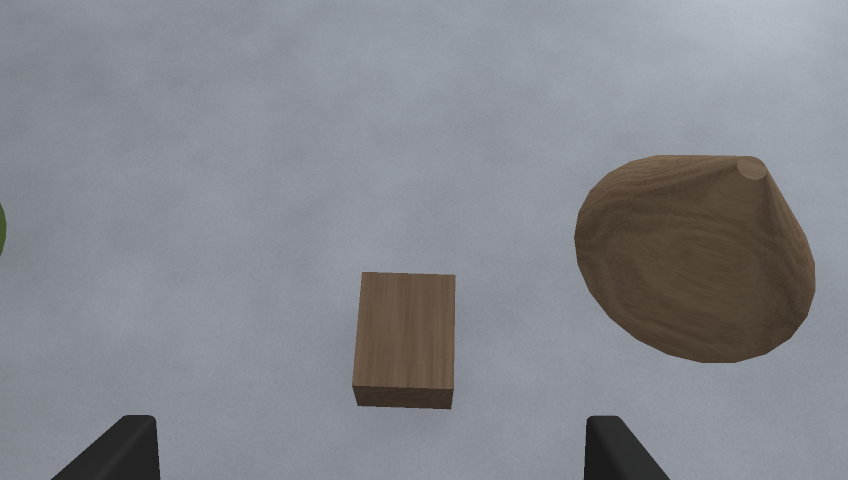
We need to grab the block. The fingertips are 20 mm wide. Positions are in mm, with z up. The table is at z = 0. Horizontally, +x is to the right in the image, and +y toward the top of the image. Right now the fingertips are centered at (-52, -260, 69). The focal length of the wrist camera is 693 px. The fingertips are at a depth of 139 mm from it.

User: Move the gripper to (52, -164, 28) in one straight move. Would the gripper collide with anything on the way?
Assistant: No.
